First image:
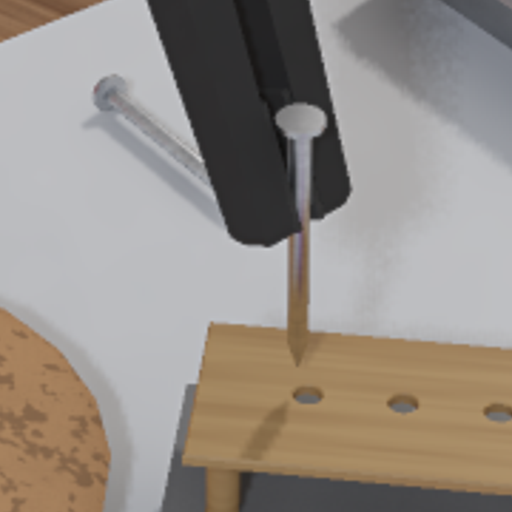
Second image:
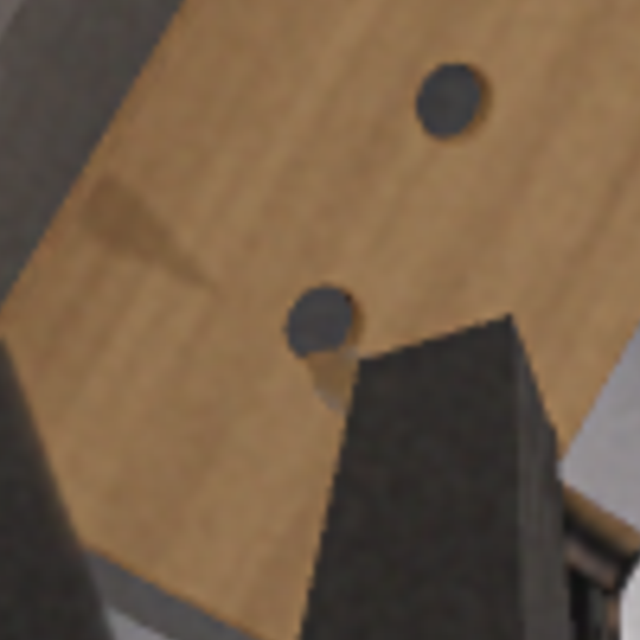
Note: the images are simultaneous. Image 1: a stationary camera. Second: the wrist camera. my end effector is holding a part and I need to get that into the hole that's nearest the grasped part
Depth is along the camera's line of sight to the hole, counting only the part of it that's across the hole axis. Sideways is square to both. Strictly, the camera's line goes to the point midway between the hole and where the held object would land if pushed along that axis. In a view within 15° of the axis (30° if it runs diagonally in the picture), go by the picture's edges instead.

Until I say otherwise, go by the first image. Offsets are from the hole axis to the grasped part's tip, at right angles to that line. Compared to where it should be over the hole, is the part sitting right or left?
left

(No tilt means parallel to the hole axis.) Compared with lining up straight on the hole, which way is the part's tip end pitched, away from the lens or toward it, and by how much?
Away from the lens, 2°

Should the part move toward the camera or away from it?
toward

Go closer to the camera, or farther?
Closer.
